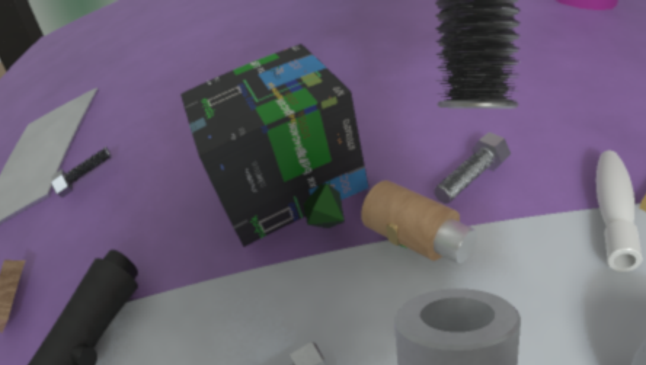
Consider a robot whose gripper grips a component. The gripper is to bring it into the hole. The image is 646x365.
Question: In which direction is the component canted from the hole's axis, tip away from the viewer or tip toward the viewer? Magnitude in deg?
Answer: 1.6 deg toward
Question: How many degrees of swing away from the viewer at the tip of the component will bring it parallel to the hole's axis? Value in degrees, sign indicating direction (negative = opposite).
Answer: 1.6
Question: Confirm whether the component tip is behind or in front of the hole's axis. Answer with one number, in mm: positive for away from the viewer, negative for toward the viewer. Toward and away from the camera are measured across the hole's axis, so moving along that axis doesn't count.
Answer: -1.1
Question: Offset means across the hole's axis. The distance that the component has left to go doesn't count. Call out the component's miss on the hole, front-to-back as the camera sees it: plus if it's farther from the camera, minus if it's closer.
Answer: -1.1 mm
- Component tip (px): [478, 107]
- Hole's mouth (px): [457, 313]
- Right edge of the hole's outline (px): [494, 313]
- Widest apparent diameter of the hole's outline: 75 px
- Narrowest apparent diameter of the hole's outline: 35 px
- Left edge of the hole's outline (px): [420, 313]
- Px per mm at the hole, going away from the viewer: 4.1
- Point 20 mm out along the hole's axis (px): [457, 134]
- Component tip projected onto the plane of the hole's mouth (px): [474, 318]
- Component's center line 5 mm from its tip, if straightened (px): [478, 56]
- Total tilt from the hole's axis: 1.8 deg
